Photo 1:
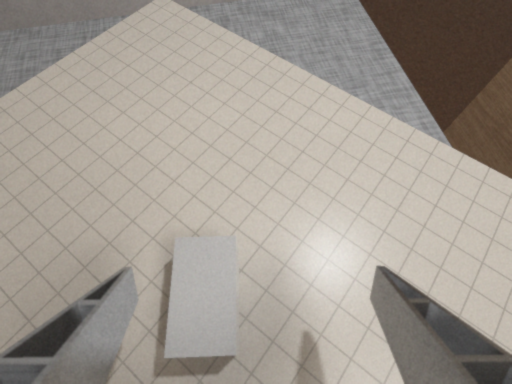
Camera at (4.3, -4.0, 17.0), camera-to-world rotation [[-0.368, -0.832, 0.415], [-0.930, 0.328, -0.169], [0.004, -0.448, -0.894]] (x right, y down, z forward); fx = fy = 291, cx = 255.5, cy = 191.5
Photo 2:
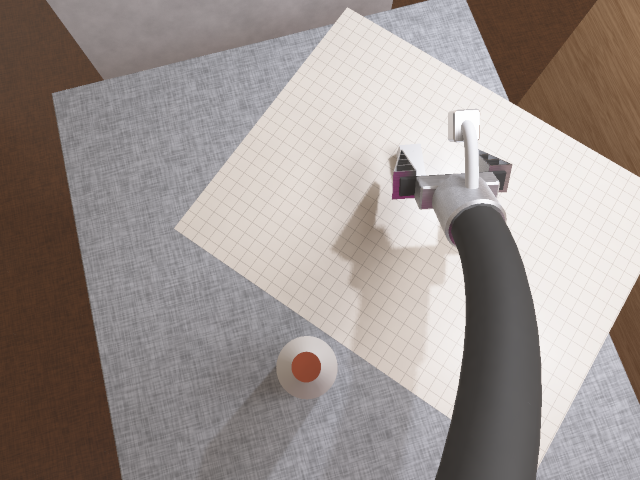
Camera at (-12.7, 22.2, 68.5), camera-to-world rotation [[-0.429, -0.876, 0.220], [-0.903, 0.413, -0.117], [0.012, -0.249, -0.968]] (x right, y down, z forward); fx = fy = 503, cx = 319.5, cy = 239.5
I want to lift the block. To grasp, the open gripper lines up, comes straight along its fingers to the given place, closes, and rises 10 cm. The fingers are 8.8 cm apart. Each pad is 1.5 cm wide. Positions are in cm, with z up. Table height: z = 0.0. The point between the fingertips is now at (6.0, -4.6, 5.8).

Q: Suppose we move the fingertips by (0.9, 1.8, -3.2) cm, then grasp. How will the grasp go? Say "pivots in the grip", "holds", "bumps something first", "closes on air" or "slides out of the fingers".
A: holds

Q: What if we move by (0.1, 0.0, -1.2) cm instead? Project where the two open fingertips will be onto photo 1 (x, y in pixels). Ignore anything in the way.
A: (145, 285) and (360, 284)

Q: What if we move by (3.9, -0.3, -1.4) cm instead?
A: (137, 206) and (324, 205)

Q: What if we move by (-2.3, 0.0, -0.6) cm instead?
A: (153, 348) and (401, 346)
